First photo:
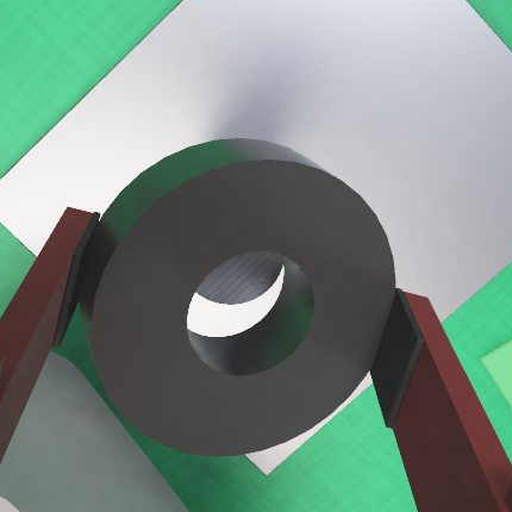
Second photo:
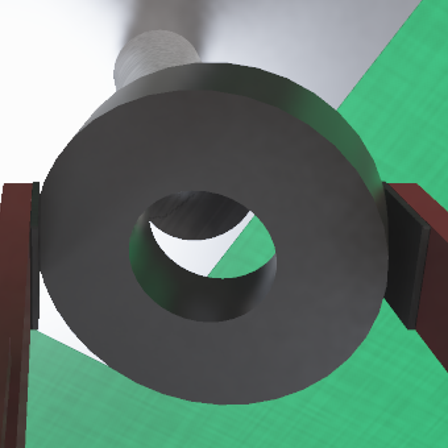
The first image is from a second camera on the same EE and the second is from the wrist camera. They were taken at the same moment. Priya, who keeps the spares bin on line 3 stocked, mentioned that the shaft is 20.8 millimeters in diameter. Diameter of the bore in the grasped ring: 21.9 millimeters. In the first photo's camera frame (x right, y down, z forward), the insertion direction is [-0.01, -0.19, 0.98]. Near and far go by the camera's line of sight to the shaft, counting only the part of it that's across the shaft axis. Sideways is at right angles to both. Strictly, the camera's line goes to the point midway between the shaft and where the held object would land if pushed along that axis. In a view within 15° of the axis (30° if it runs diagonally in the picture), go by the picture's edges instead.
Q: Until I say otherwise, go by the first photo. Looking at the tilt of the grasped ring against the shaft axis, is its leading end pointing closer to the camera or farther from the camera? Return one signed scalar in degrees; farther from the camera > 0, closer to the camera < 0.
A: -5
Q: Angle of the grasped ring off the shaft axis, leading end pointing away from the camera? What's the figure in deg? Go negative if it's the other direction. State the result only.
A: -5
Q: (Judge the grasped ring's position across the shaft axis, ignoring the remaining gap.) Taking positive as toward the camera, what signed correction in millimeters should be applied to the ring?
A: +0.7 mm
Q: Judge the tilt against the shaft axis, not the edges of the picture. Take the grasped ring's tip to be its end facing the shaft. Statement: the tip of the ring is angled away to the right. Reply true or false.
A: false
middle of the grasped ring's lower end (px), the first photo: (226, 280)
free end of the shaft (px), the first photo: (230, 253)
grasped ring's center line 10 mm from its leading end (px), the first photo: (244, 304)
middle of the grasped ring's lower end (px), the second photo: (215, 218)
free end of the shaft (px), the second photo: (198, 188)
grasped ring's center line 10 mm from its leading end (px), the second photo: (205, 246)
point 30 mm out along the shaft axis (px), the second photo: (229, 276)
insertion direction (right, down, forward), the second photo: [-0.01, -0.42, 0.91]
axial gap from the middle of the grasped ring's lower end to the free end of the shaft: 13.5 mm
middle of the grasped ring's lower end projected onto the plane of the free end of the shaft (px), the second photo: (202, 183)
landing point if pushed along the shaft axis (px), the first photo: (226, 257)
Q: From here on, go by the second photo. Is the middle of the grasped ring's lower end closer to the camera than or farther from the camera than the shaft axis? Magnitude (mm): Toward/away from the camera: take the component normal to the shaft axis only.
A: 0.6 mm closer
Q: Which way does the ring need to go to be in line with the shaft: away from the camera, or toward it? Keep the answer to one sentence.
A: It needs to go away from the camera.
